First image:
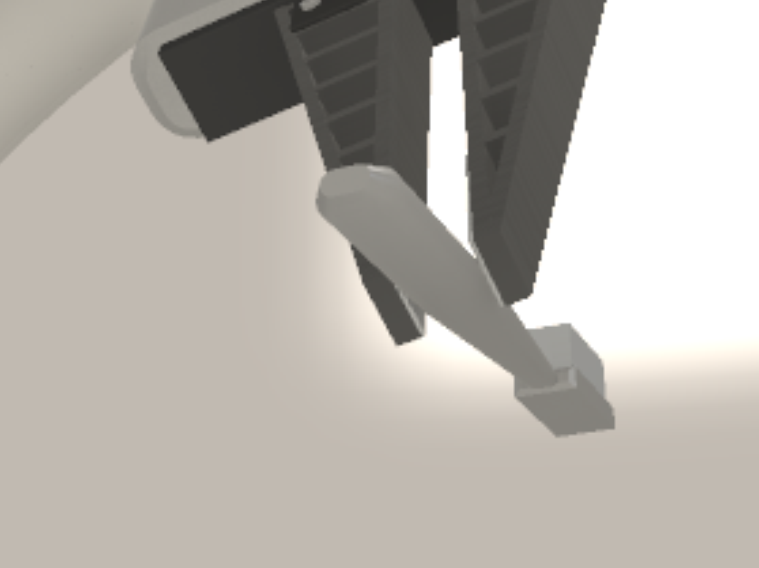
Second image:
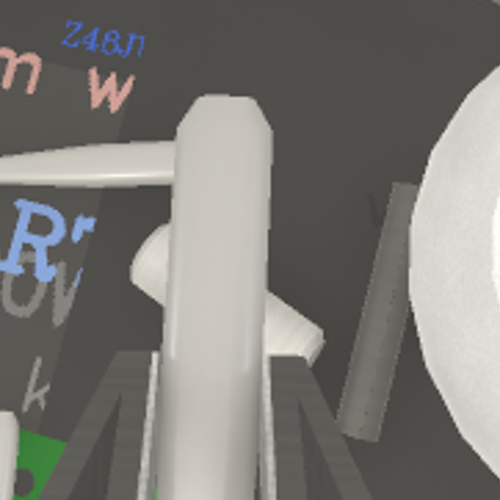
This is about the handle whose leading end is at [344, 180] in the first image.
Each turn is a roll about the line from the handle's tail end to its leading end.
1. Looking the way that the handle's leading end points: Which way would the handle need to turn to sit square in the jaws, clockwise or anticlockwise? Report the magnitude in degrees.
Clockwise, 12°
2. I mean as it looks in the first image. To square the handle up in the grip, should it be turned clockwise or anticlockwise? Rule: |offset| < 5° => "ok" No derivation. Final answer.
Anticlockwise
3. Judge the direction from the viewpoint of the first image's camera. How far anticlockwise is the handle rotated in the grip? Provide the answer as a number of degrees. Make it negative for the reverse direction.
-12
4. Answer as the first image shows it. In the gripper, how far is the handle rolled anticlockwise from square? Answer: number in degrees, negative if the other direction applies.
-12
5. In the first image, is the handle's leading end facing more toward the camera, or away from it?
Toward
